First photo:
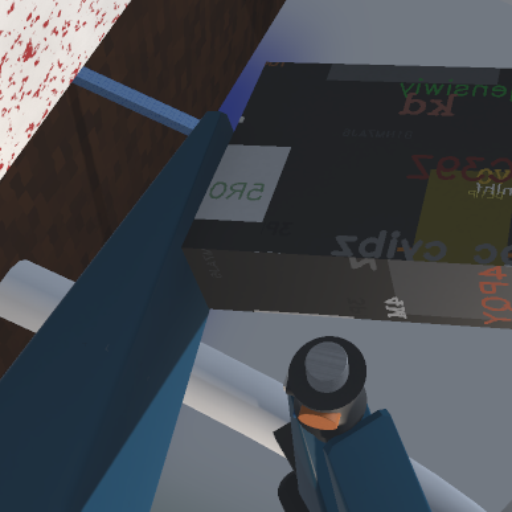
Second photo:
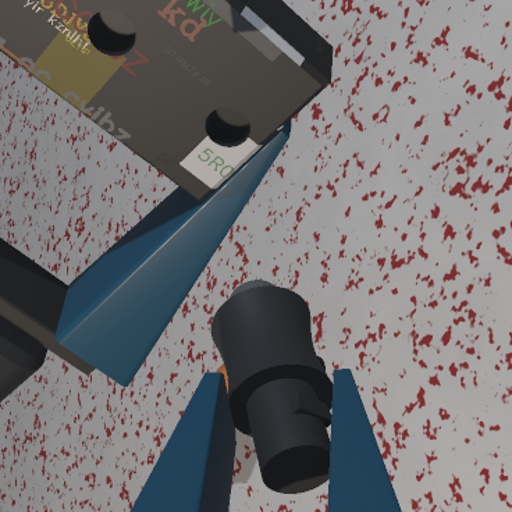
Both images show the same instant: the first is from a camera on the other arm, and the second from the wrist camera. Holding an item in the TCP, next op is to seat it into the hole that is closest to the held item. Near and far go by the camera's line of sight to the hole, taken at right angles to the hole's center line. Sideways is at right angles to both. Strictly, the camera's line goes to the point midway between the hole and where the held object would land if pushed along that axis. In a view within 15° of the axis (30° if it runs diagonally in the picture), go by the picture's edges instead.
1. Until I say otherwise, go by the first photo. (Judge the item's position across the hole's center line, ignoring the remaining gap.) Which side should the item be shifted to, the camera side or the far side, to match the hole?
The camera side, 9.7 mm.
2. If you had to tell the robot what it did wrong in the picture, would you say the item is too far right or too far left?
I'd say it's too far left.
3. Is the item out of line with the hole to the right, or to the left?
left
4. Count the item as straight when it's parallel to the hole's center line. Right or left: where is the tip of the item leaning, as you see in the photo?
right
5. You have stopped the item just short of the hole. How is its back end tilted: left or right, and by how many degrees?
Left, 5°
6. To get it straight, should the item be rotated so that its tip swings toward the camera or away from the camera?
Away from the camera
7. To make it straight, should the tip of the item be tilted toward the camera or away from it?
The tip should be tilted 14° away from the camera.
